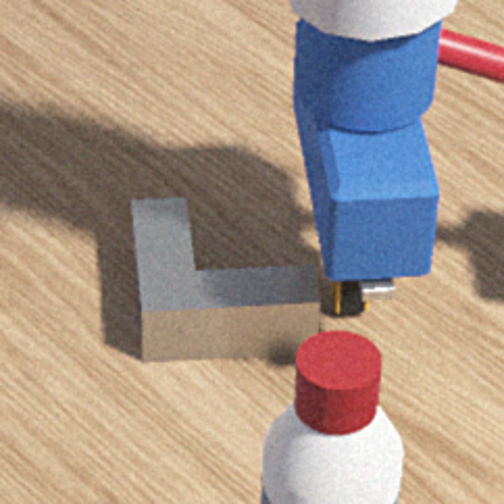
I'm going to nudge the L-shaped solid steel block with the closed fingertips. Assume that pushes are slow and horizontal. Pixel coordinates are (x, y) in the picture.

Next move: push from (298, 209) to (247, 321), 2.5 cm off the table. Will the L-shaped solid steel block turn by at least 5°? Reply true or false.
true
